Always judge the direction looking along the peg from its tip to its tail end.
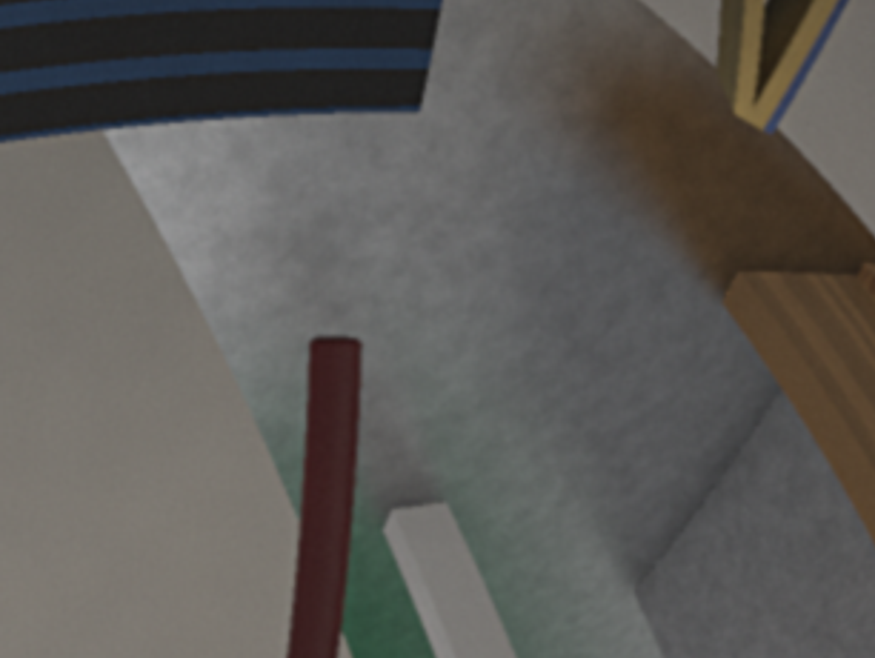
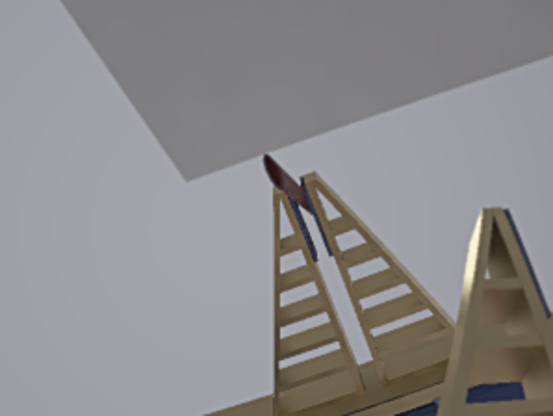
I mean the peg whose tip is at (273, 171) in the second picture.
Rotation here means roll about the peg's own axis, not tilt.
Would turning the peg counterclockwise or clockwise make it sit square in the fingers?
Clockwise
